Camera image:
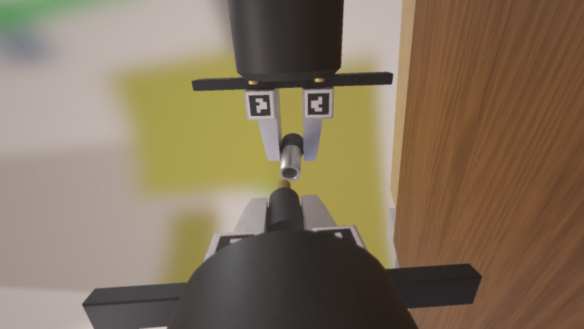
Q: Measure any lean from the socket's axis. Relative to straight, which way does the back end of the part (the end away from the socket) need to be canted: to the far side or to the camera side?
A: Far side
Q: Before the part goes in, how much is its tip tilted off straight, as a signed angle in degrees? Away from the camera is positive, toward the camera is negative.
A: +22°
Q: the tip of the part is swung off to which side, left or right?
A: left
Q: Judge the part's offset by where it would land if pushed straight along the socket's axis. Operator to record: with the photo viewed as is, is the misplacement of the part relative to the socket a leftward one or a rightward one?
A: Leftward
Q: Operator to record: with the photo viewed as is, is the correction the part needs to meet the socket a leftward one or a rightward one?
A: Rightward
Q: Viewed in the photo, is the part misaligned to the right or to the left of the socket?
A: Left
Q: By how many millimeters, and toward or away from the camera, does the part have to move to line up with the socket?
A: 6 mm toward the camera.
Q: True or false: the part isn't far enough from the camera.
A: False
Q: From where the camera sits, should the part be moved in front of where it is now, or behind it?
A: in front
